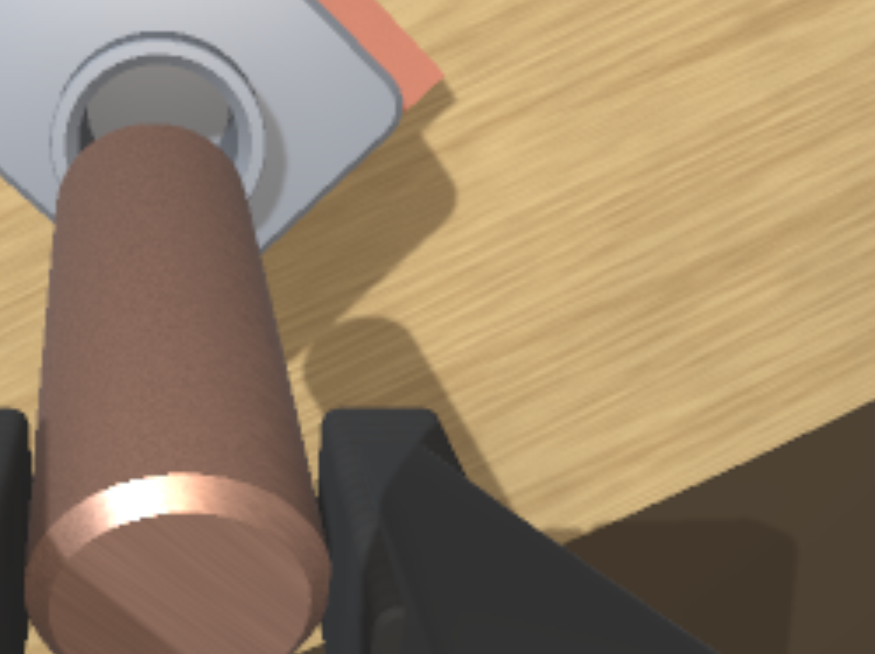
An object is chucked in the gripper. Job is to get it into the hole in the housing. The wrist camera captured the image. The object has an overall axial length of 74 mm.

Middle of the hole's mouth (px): (158, 145)
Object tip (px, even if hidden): (151, 205)
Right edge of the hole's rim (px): (239, 145)
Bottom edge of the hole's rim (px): (158, 222)
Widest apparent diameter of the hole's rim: 162 px
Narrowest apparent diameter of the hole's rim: 154 px
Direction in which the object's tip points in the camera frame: [-0.05, -0.57, 0.82]
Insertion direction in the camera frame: [-0.01, -0.45, 0.89]
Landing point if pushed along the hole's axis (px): (152, 142)

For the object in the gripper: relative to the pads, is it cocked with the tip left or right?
Left

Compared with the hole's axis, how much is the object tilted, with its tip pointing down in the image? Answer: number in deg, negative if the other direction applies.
-8

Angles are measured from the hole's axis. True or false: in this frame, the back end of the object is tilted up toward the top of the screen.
False
